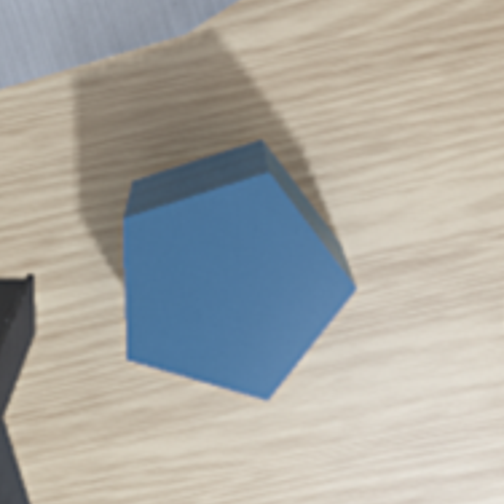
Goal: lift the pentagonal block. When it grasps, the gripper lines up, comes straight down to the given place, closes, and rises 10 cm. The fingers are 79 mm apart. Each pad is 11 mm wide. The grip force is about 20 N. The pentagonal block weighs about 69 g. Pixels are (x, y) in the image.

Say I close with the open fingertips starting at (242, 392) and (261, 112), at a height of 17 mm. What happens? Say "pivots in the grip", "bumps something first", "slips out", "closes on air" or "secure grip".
secure grip
